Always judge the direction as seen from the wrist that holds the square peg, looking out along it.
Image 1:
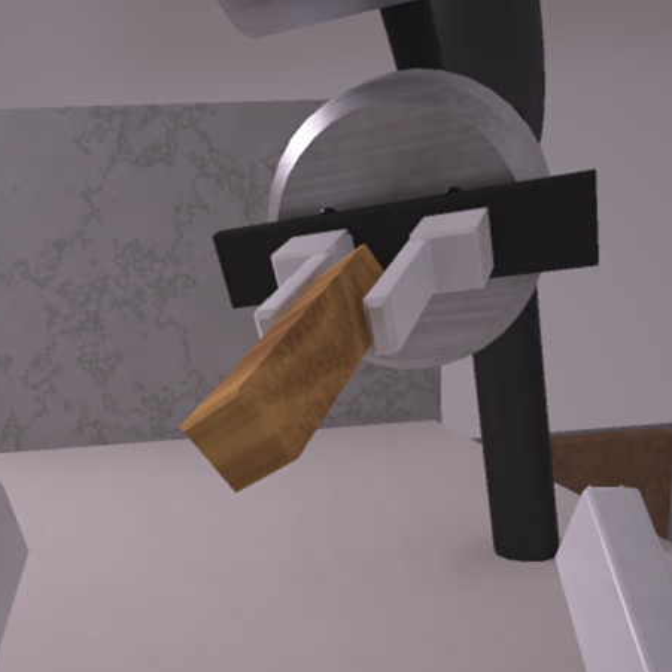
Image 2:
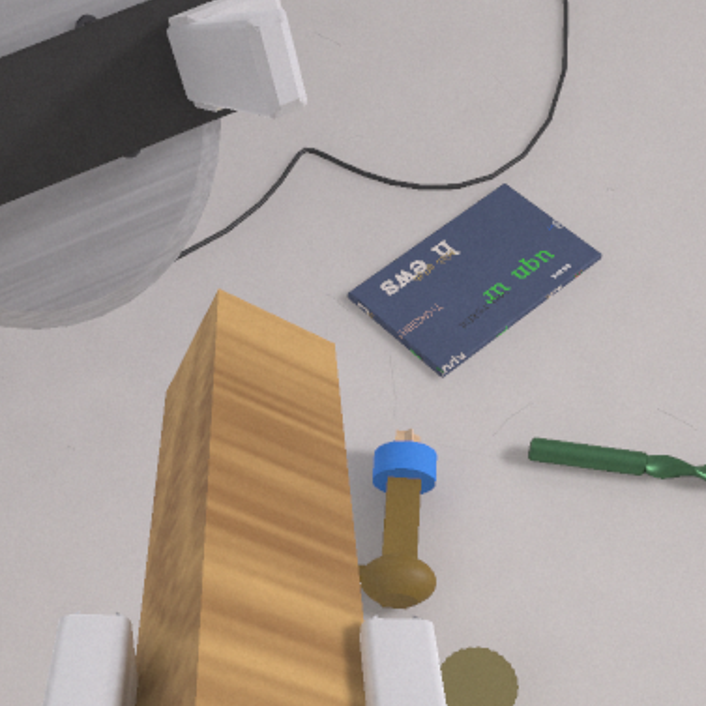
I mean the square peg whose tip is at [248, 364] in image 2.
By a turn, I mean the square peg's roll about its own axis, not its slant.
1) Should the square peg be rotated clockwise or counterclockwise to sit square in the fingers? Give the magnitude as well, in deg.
counterclockwise, 26°
